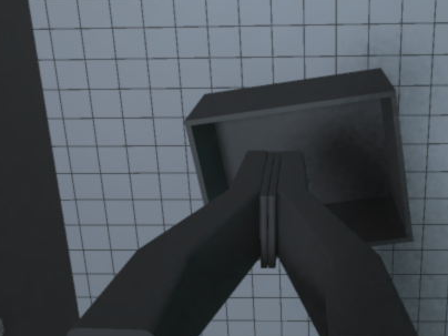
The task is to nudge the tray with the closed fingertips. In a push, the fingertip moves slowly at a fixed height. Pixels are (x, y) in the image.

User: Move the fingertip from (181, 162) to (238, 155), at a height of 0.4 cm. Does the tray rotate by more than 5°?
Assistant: No
